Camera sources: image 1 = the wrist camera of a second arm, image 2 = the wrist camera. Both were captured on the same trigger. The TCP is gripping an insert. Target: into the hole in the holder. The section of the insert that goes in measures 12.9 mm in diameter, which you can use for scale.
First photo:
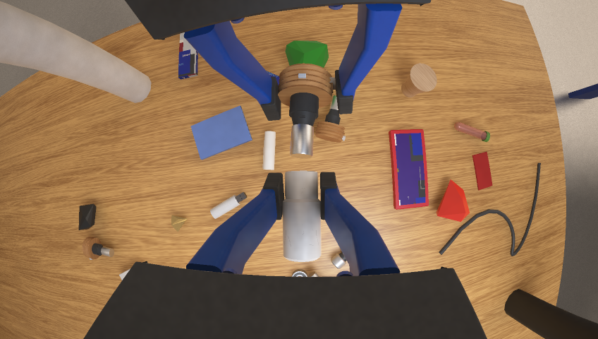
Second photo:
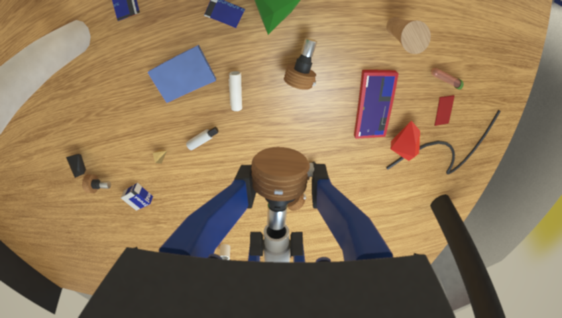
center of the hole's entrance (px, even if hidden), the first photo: (301, 171)
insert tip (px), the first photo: (301, 156)
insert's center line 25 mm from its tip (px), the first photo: (303, 114)
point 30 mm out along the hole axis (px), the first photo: (300, 119)
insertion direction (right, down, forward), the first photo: [0.01, 1.00, -0.08]
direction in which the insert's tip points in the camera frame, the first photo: [-0.06, 0.98, -0.17]
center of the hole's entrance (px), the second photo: (276, 230)
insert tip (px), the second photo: (276, 223)
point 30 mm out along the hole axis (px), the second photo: (275, 202)
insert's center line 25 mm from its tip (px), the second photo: (278, 195)
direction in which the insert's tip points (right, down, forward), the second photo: [-0.06, 0.84, 0.54]
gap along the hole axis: 9 mm
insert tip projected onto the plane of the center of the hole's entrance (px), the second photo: (276, 230)
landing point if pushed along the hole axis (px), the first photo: (301, 171)

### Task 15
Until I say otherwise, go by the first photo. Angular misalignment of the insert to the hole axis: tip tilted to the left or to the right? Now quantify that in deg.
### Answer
3.9° left

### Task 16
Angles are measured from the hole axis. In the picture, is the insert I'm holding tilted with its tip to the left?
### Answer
Yes

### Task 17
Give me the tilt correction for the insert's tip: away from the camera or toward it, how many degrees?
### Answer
Away from the camera, 5.1°

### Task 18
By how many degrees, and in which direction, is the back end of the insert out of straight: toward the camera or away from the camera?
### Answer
5.1°, away from the camera

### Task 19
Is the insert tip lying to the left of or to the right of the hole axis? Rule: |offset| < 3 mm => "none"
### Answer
none
